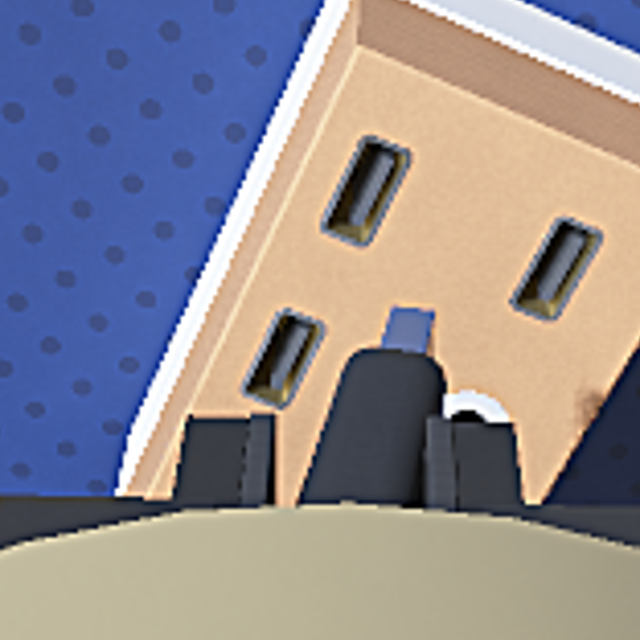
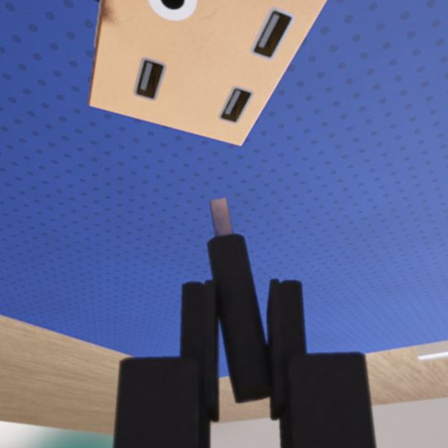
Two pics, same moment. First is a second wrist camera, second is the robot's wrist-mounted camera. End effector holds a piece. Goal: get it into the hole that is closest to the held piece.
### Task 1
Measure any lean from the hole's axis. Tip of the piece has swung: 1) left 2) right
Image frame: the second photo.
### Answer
1
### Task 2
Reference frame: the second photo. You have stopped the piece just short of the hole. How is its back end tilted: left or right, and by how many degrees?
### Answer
Right, 9°
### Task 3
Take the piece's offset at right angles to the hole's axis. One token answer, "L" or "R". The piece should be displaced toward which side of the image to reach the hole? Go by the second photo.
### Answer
R
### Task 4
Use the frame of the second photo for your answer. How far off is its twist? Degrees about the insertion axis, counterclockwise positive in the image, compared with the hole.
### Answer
+22
